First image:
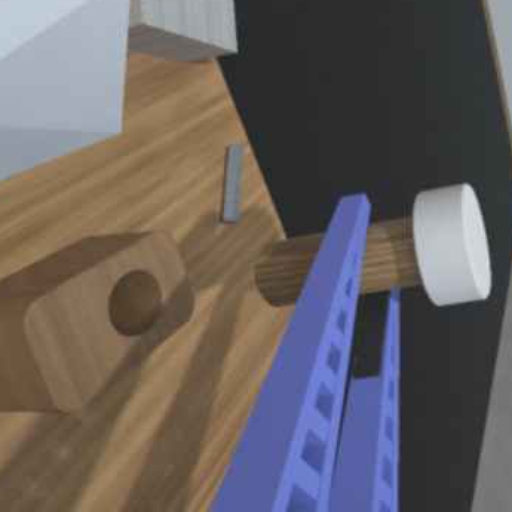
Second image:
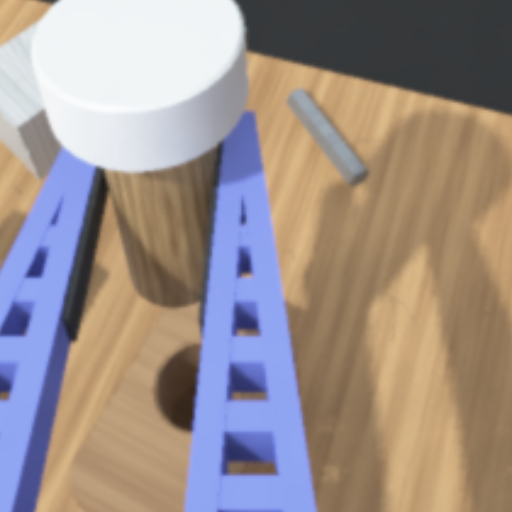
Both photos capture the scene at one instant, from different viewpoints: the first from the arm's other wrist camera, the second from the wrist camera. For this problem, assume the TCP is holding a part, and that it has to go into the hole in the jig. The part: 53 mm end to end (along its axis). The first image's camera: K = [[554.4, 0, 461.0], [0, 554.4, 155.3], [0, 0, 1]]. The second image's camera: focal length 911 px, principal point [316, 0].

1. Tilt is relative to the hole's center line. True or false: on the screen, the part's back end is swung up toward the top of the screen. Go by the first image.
True
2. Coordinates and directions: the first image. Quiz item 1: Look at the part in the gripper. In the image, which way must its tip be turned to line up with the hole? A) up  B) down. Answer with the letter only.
A
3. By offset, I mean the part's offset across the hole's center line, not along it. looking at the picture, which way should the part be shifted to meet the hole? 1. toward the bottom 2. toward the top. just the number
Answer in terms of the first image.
1
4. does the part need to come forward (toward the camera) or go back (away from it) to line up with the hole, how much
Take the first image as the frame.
forward, 3 mm
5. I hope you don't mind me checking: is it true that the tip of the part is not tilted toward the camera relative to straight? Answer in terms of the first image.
No
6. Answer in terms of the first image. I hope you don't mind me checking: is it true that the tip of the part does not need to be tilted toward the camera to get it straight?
Yes
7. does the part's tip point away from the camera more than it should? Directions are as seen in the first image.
no
